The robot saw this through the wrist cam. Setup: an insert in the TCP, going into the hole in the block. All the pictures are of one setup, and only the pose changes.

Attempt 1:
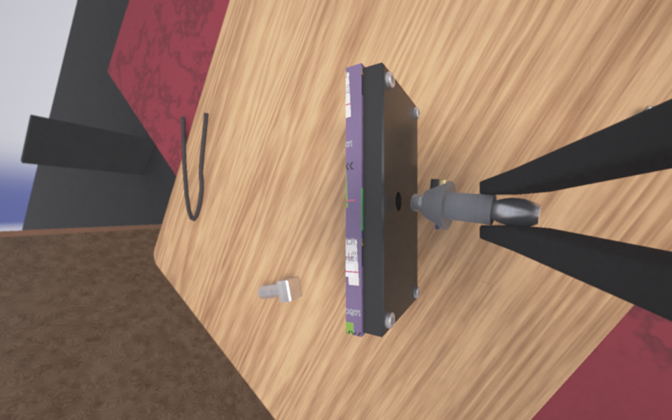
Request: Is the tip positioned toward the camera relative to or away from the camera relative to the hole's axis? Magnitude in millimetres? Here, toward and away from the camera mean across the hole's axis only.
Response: away, 3.3 mm
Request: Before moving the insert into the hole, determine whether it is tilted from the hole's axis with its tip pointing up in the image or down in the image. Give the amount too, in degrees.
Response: up, 6 degrees
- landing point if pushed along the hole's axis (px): (400, 202)
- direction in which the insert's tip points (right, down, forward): [-0.76, -0.11, 0.64]
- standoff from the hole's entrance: 6.3 mm

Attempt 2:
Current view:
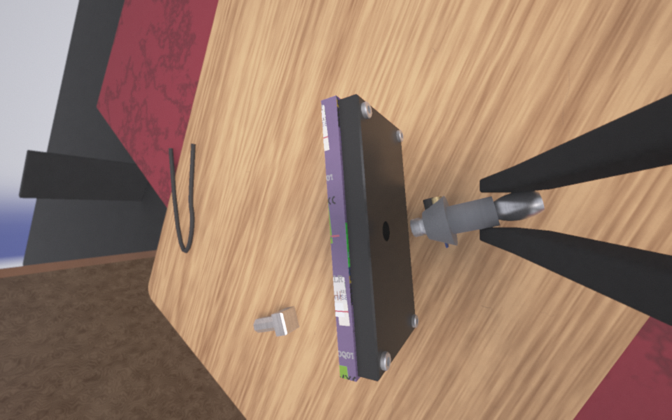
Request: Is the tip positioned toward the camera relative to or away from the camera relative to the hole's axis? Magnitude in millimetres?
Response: away, 5.2 mm
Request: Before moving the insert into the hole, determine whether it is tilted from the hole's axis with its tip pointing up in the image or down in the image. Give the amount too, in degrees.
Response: down, 9 degrees
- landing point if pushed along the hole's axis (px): (390, 229)
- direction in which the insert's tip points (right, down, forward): [-0.84, 0.24, 0.49]
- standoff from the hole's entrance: 10.9 mm

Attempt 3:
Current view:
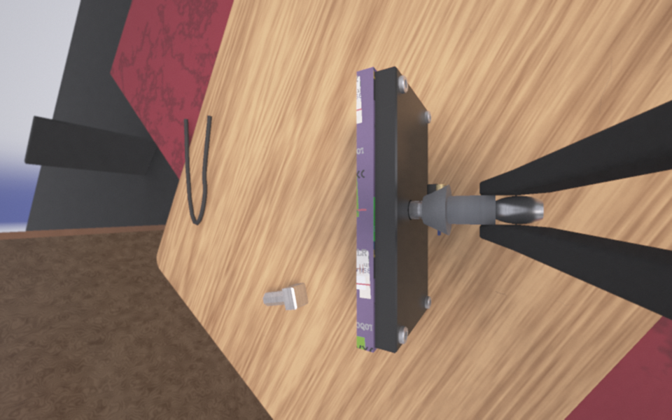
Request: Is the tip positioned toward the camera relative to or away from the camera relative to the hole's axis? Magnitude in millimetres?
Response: 0.0 mm
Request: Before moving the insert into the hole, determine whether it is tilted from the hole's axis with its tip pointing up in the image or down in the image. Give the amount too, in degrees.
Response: 0 degrees
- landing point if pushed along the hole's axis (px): (410, 210)
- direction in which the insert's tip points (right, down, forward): [-0.86, 0.00, 0.52]
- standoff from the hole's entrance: 0.2 mm

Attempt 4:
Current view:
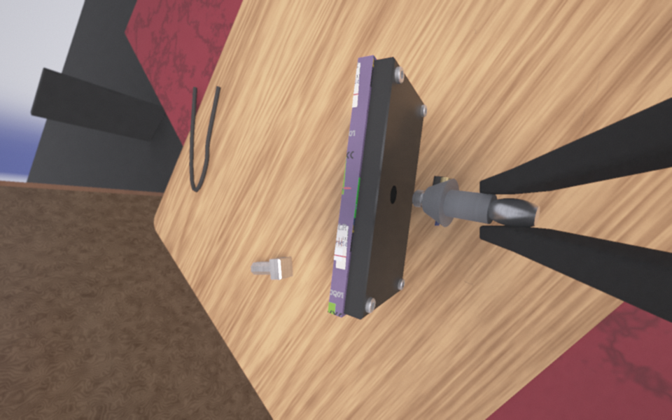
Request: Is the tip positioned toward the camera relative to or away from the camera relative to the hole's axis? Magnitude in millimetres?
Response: away, 3.5 mm
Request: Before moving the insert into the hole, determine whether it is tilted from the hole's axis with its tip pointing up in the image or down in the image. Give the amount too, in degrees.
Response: up, 3 degrees
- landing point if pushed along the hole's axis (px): (395, 196)
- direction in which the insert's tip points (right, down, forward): [-0.70, -0.17, 0.70]
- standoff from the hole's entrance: 10.4 mm

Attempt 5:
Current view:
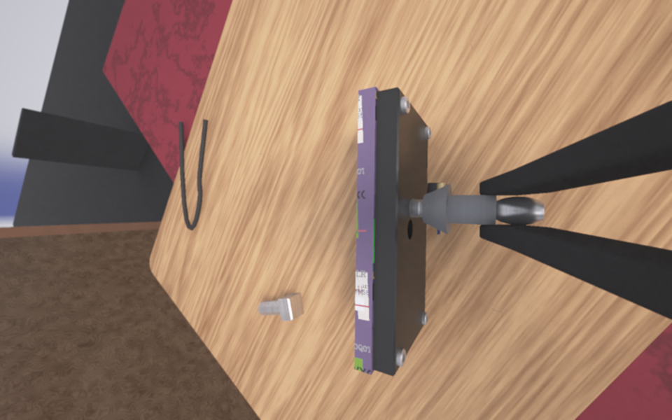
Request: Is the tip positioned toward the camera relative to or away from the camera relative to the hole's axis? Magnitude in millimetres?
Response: toward, 0.4 mm
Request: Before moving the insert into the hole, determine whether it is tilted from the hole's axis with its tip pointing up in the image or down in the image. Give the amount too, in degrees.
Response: up, 1 degree
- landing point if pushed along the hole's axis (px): (410, 208)
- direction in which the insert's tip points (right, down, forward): [-0.87, -0.03, 0.50]
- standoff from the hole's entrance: 0.2 mm

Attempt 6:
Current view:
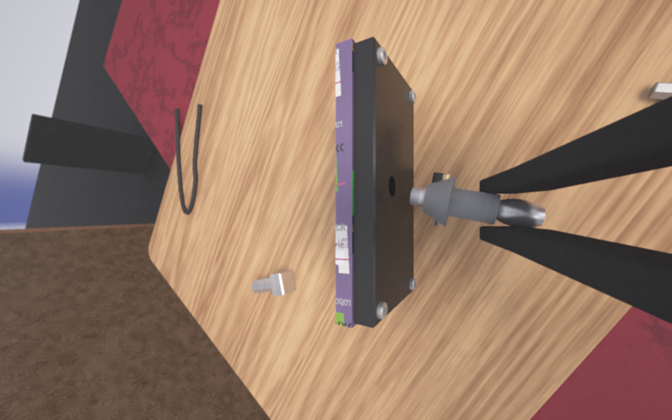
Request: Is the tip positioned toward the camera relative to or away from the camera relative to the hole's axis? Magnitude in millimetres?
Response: away, 2.7 mm
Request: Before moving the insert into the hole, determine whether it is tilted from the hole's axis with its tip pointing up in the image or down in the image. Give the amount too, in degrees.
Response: up, 11 degrees
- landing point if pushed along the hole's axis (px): (394, 196)
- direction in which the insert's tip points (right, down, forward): [-0.88, -0.19, 0.43]
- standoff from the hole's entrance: 8.1 mm

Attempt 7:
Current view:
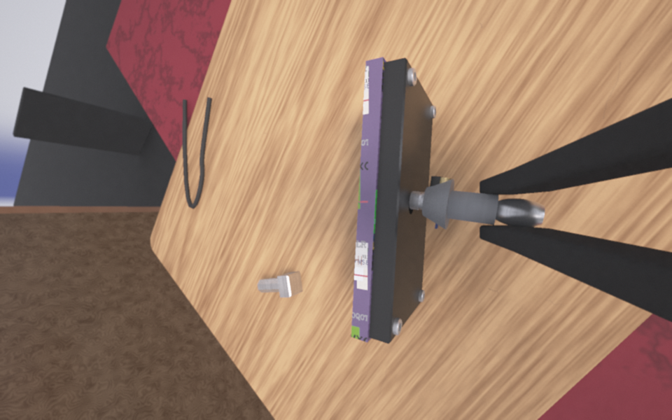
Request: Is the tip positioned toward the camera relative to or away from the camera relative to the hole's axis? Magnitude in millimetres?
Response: toward, 2.1 mm
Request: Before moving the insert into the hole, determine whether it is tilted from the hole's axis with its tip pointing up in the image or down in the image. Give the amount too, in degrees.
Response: up, 4 degrees
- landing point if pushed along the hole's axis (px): (410, 199)
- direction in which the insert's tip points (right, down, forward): [-0.87, -0.14, 0.47]
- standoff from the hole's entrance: 0.5 mm
